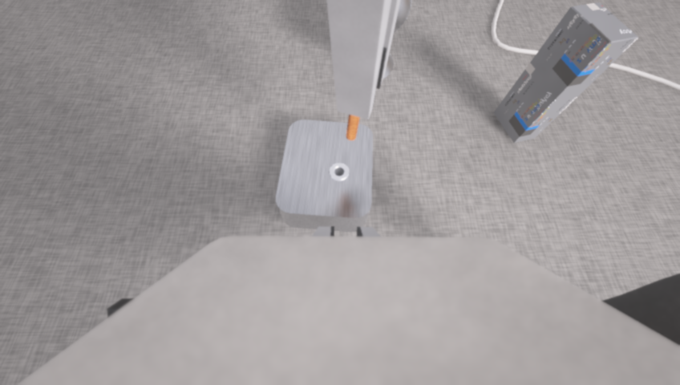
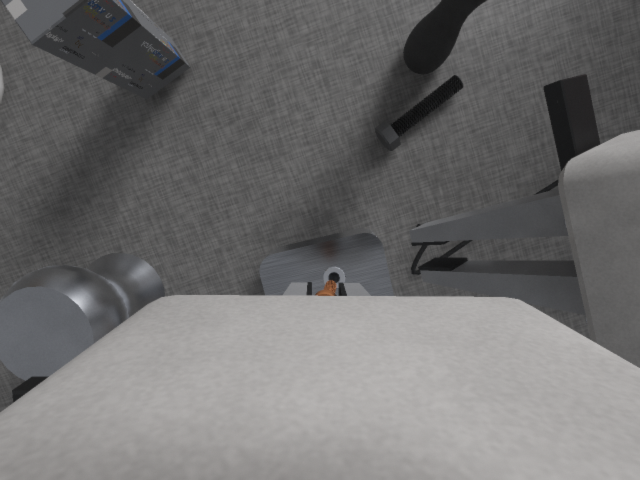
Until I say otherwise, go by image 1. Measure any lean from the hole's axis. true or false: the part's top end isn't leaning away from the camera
false
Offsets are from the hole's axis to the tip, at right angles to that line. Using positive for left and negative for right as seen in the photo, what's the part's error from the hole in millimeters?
-6 mm
